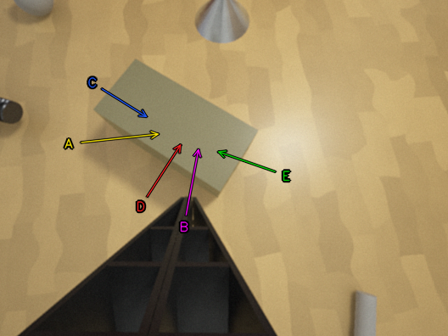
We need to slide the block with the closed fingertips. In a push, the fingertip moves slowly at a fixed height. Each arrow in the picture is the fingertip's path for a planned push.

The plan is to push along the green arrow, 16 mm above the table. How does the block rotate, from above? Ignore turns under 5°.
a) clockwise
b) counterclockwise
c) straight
c
